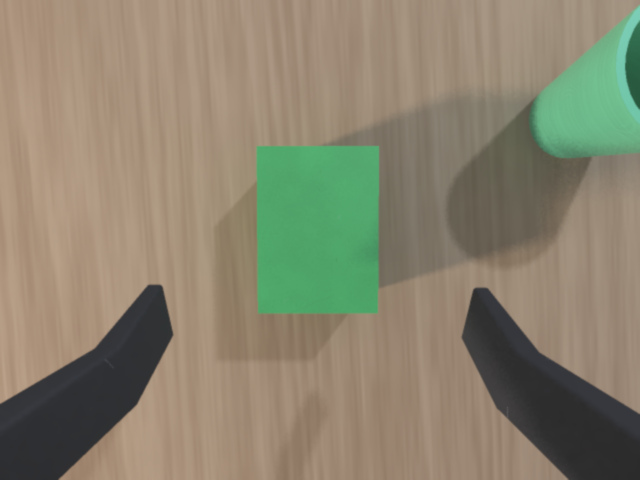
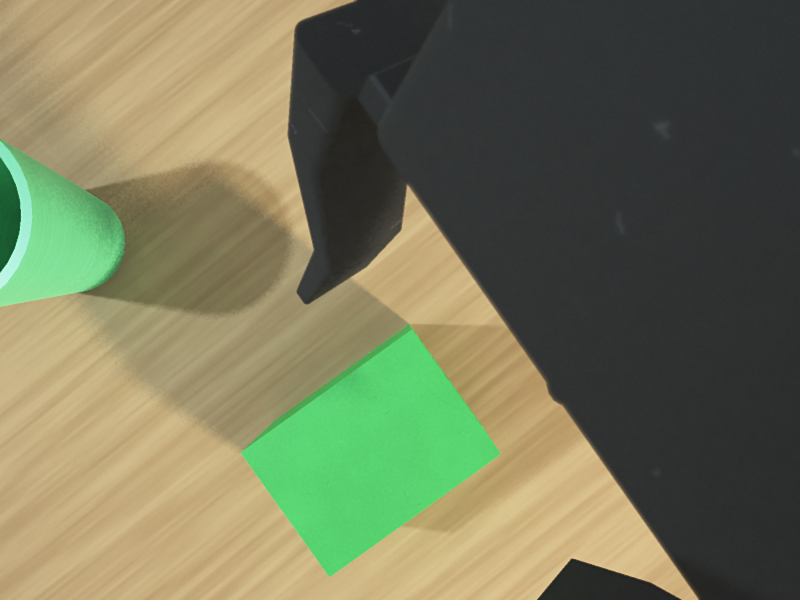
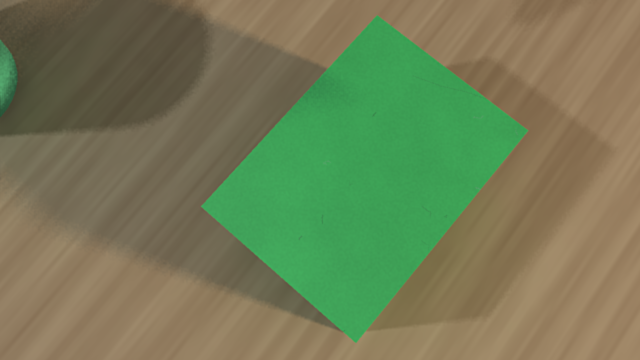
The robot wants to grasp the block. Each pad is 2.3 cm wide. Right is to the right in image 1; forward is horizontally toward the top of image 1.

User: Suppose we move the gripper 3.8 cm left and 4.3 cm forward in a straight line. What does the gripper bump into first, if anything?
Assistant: Nothing
